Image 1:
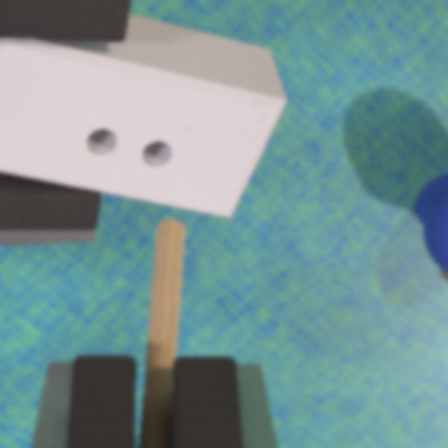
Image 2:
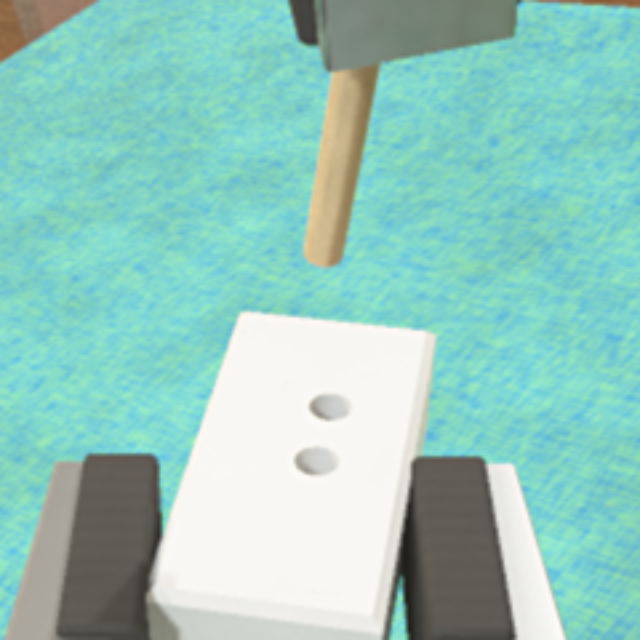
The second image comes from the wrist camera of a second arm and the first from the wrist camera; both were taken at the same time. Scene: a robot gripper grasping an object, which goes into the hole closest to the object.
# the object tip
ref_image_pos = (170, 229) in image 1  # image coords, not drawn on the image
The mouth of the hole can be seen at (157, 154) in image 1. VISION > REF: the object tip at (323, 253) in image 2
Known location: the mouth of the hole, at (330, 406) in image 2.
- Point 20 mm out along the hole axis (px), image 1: (174, 234)
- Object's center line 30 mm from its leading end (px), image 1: (158, 386)
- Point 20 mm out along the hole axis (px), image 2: (336, 253)
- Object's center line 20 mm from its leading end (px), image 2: (353, 86)
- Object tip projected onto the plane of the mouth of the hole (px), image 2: (318, 411)
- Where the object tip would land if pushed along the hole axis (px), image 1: (153, 146)
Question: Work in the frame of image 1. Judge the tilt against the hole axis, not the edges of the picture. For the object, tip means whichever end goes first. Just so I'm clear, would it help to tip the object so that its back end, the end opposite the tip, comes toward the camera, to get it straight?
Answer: Yes
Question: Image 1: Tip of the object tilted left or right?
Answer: Right
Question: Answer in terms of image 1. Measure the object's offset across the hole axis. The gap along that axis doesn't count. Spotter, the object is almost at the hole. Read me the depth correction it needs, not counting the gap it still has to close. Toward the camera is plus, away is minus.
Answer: -1.5 mm
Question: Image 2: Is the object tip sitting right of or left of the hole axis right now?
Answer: Left
